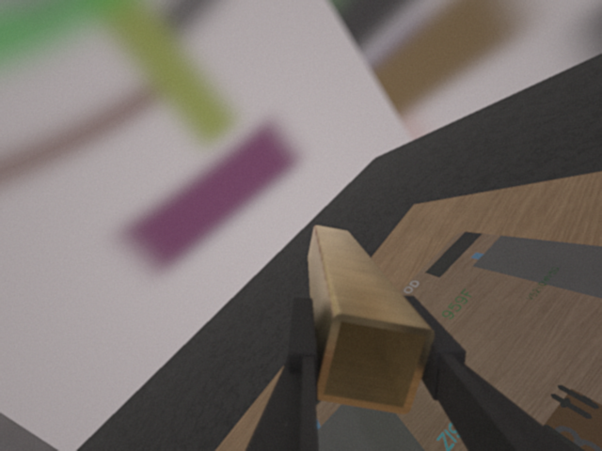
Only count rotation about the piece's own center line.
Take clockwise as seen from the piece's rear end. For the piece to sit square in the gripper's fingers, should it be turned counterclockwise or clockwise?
counterclockwise

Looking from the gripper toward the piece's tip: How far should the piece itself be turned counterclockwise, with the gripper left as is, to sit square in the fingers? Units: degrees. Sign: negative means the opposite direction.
+12
